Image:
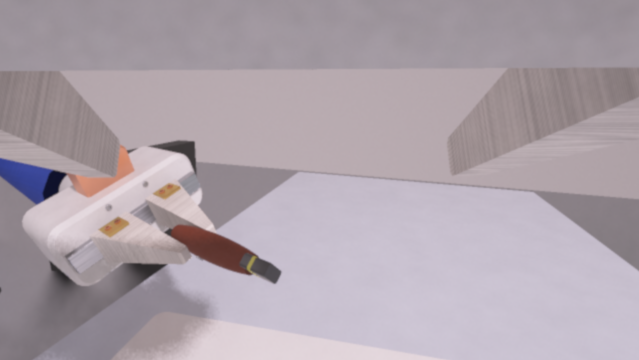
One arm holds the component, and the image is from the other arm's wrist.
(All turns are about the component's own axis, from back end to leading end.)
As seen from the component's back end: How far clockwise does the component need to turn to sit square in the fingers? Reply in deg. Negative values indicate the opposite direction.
-24

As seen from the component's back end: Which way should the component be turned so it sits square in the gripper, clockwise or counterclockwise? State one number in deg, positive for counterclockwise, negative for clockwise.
24
